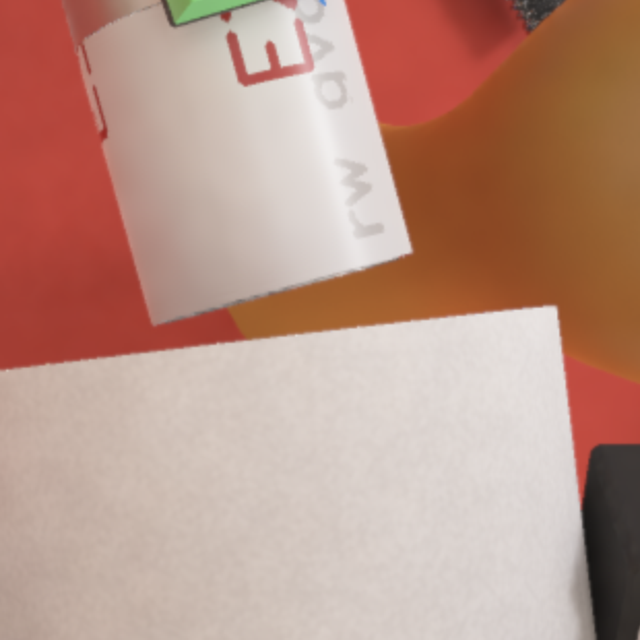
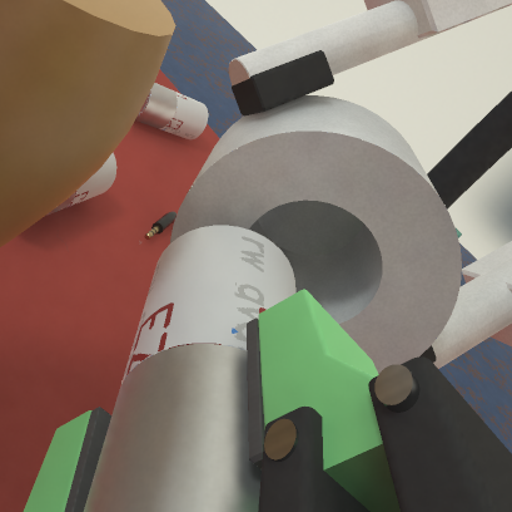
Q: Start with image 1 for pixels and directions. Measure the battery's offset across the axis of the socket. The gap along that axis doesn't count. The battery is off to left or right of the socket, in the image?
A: Right

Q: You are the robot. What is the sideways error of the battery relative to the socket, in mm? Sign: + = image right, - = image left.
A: +5 mm

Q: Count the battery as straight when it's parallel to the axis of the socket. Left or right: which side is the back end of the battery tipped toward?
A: Left

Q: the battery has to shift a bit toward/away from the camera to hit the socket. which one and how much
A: toward, 19 mm

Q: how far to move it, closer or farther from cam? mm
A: closer, 19 mm

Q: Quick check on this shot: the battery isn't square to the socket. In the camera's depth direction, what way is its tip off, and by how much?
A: Away from the camera, 2°

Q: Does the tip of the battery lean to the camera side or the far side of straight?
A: It leans to the far side, by 2°.

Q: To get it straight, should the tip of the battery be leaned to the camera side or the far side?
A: Lean it 2° to the camera side.
